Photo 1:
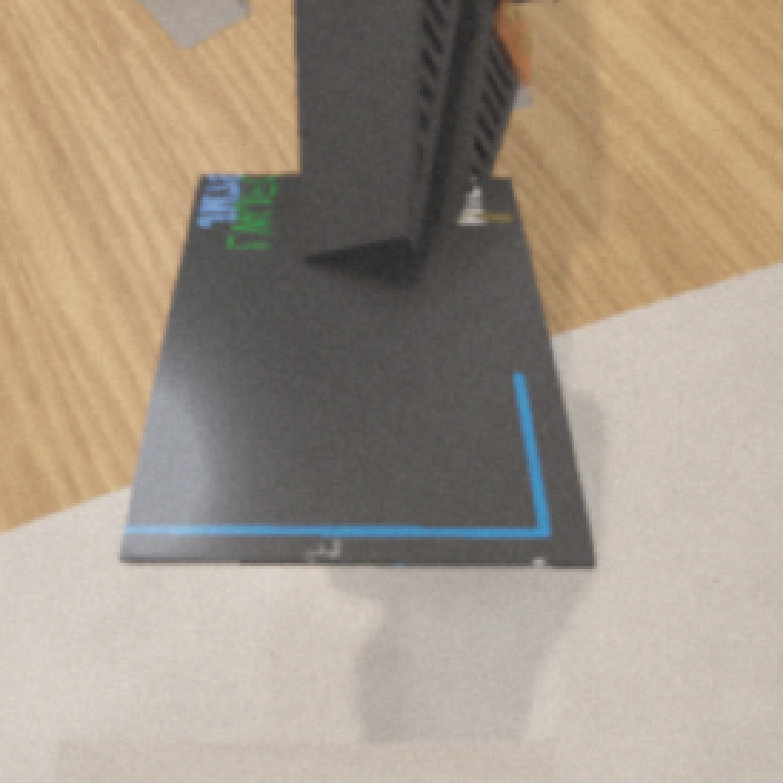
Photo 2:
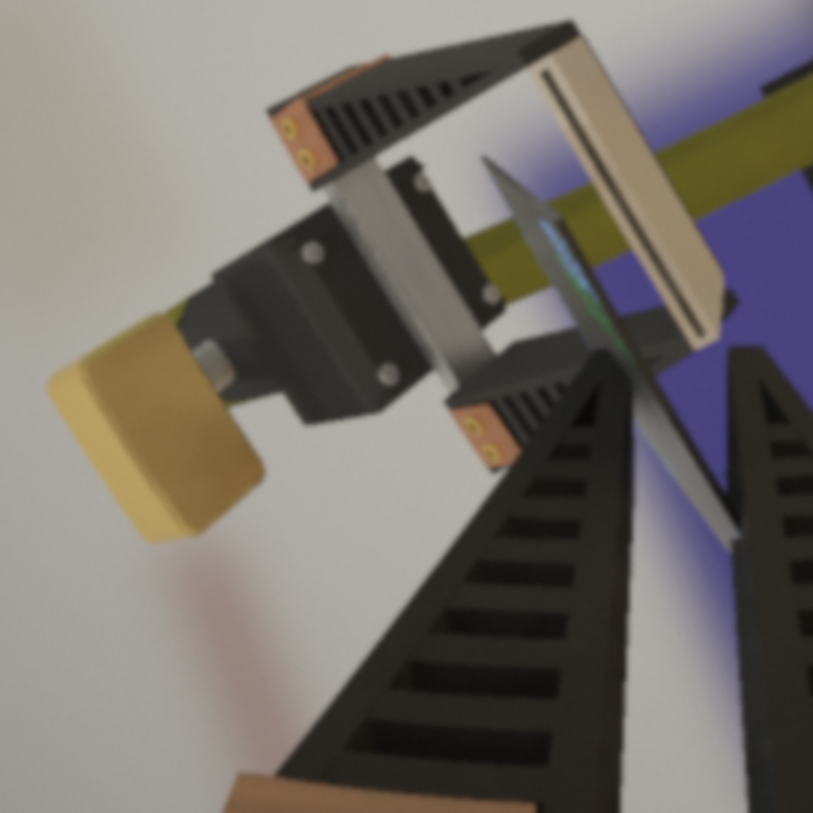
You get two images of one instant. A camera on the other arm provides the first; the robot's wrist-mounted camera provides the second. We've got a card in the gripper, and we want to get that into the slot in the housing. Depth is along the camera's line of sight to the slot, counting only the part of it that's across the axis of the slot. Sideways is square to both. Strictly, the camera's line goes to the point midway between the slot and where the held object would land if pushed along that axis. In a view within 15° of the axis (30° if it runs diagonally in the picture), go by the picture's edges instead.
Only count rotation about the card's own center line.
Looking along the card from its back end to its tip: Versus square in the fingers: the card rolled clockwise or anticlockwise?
Anticlockwise
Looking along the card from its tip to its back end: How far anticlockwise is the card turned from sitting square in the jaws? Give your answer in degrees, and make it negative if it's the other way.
-28.4
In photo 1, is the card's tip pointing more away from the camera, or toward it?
Toward
